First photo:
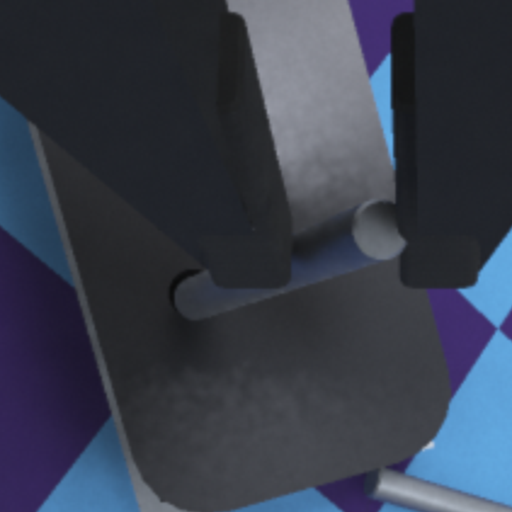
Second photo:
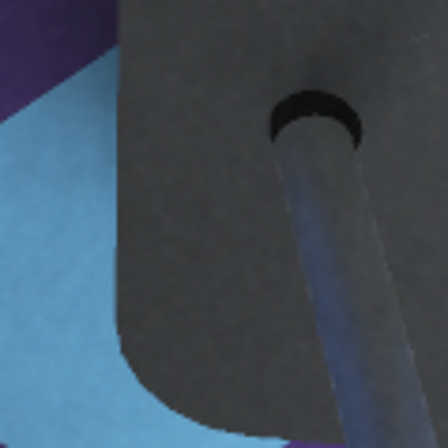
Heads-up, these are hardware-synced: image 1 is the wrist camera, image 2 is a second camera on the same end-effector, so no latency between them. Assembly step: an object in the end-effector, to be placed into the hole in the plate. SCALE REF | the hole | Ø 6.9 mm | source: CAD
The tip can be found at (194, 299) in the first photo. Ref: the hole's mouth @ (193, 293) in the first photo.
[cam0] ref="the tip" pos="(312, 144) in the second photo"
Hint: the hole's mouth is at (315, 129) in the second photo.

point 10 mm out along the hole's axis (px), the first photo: (196, 285)
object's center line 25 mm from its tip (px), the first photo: (250, 278)
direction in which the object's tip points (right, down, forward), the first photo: [-0.43, 0.01, 0.90]
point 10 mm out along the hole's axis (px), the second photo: (307, 207)
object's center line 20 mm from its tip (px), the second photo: (359, 320)
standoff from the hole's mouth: 1 mm
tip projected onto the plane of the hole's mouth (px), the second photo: (312, 138)
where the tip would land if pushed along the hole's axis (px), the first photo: (193, 299)
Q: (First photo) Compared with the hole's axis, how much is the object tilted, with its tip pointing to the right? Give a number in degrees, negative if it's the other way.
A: -13
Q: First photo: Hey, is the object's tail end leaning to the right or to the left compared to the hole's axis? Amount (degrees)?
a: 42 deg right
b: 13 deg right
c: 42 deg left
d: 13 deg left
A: b
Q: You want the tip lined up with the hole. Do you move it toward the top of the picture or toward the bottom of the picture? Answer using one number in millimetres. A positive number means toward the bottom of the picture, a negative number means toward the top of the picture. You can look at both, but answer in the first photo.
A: -1
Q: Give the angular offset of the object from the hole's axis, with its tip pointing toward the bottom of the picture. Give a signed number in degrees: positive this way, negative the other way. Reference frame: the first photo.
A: 1
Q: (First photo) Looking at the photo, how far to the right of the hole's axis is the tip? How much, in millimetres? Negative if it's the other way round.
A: 0
